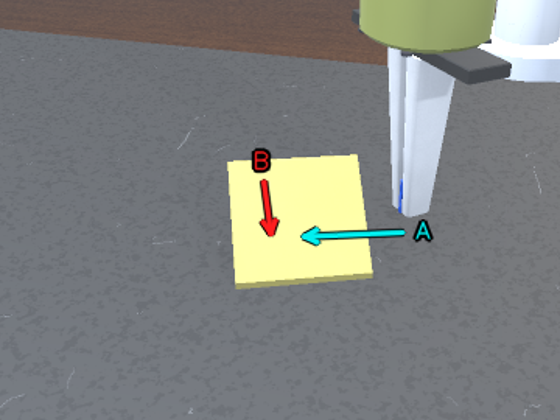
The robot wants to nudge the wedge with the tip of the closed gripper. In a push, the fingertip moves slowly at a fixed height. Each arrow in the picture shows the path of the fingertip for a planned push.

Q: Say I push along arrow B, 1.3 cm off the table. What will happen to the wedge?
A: It slides, and turns counterclockwise by about 50° (seen from above).
